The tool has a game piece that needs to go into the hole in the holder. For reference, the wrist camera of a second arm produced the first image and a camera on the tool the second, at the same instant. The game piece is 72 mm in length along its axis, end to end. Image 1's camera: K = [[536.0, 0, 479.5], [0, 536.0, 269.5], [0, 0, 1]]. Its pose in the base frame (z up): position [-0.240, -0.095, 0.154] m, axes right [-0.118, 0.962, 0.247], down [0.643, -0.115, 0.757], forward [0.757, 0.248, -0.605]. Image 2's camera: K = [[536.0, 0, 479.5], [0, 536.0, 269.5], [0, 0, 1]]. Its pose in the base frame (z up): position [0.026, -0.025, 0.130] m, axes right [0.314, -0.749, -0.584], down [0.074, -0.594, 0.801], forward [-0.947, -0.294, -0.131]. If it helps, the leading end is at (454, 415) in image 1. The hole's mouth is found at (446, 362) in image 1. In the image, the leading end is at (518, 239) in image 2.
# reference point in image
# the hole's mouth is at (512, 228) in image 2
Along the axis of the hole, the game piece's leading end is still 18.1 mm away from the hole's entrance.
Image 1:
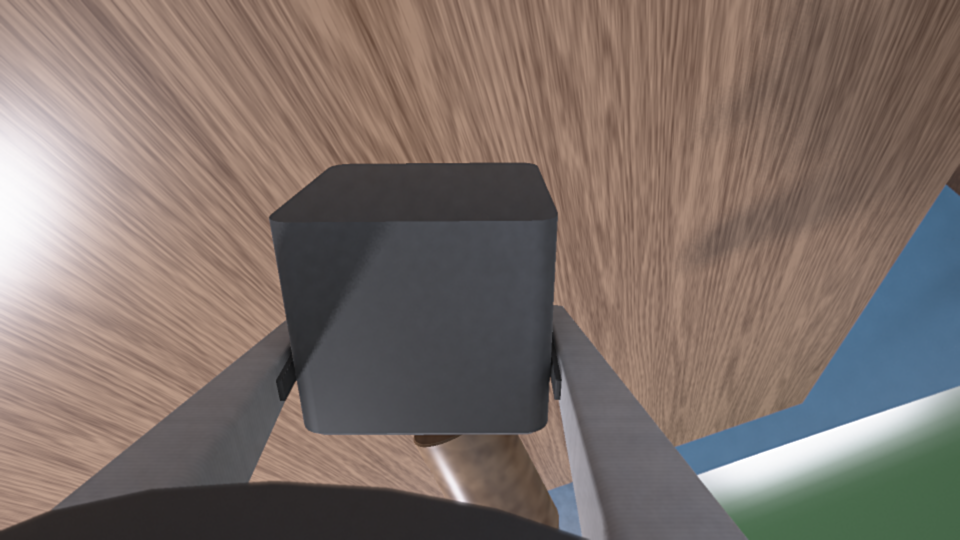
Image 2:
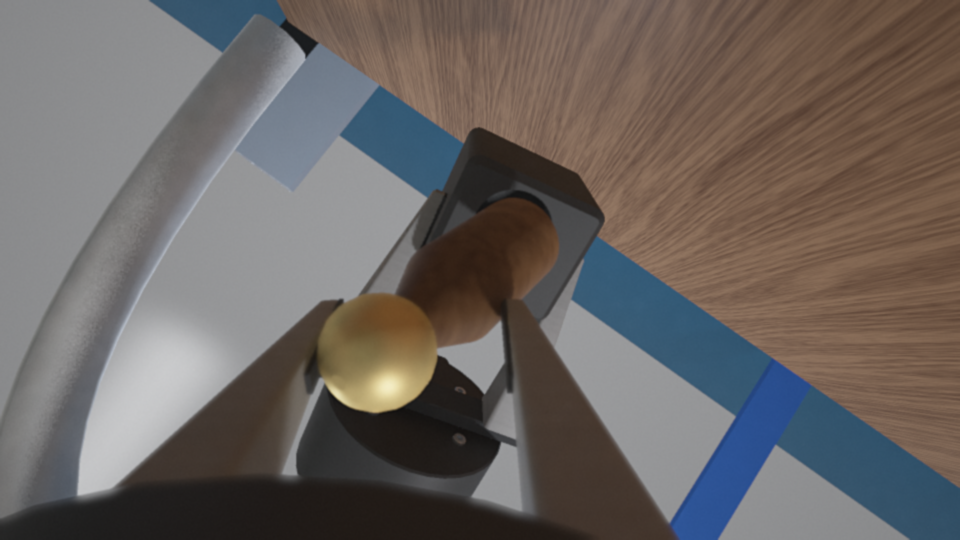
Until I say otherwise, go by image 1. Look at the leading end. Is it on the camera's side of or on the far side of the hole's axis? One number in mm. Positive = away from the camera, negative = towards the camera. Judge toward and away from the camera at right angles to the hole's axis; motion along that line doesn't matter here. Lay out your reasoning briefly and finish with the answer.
Image 1: leading end at (454, 415), hole at (446, 362)
Image 2: leading end at (518, 239), hole at (512, 228)
Let g be the gap along the axis, d the offset away from image 1's camera, and s the offset to the right in image 1
s ≈ 1.5 mm
In image 1 it looks 13.4 mm out along the axis: 0.84 g - 0.54 d = 13.4
In image 2 it looks 1.0 mm across the axis (right is positive): 0.65 d - 0.76 s = 1.0
Solving: g = 18.1 mm, d = 3.3 mm
Answer: 3.3
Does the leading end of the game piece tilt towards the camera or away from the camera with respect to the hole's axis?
away
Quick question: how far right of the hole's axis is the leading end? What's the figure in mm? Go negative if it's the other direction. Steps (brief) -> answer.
Leading end at (454, 415), hole at (446, 362)
Gap along the axis ≈ 18.1 mm
Pushed straight in, it lands at (452, 354)
Its miss has a component of 6.3 px right
Scale that way ≈ 4.19 px/mm
Offset = 6.3 / 4.19 = 1.5 mm
Answer: 1.5
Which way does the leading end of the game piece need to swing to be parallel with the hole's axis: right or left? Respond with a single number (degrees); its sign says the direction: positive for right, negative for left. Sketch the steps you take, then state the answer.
Leading end at (454, 415)
30 mm back along its center line: (506, 510)
If it were straight, that would be at (457, 503)
The difference has a component of 46.9 px right
At about 3.7 px/mm, that's 46.9 / 3.7 = 12.7 mm
Its rear end leans asin(12.7 / 30) = 25° that way, so its leading end points left
Answer: 25
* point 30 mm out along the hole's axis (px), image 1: (450, 461)
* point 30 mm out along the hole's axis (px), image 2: (519, 270)
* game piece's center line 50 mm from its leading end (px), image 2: (414, 322)
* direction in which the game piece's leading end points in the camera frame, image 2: [0.48, -0.38, 0.79]
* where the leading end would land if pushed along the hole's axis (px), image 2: (514, 217)
